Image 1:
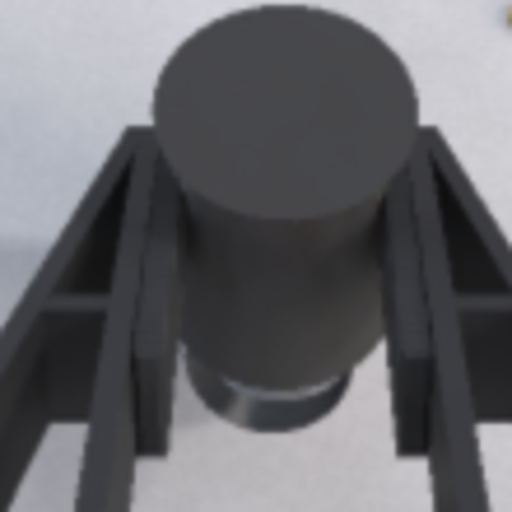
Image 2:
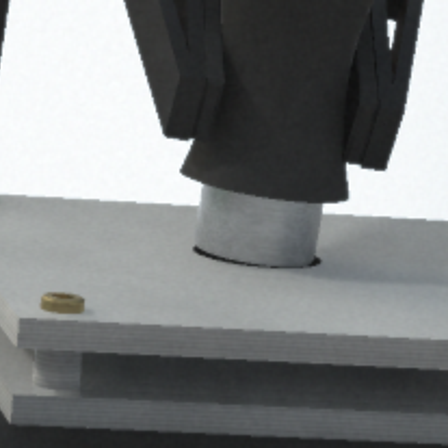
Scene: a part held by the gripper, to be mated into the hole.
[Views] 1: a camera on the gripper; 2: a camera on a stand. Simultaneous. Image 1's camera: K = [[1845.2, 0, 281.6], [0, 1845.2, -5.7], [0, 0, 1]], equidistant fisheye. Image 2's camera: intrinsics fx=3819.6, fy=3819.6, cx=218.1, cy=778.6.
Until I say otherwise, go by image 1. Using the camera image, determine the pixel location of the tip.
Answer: (279, 334)
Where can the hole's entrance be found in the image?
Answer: (269, 357)
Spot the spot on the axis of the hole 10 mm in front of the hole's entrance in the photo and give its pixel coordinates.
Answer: (278, 302)
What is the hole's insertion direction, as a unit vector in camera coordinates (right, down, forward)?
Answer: [-0.08, 0.63, 0.77]
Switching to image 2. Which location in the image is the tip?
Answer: (253, 253)
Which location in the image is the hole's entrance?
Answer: (257, 255)
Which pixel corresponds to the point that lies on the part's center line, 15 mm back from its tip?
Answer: (274, 124)
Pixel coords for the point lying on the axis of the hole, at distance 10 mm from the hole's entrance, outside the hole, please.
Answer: (265, 169)
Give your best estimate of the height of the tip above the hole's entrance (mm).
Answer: 0.5
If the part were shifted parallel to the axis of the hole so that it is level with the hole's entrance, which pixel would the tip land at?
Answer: (252, 257)
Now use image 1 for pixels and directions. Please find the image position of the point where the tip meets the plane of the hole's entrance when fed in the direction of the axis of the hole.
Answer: (278, 337)
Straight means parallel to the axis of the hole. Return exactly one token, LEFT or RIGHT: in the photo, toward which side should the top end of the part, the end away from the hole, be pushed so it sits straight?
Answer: RIGHT
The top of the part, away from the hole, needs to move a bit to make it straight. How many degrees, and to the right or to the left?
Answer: 4° to the right
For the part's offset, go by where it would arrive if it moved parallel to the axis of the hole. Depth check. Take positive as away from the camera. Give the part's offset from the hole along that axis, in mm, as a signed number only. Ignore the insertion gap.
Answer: +2.2
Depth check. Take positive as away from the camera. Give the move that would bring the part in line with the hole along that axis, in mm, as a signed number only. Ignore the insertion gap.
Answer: -2.2
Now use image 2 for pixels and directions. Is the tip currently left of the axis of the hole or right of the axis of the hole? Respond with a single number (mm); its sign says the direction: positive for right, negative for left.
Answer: -0.5
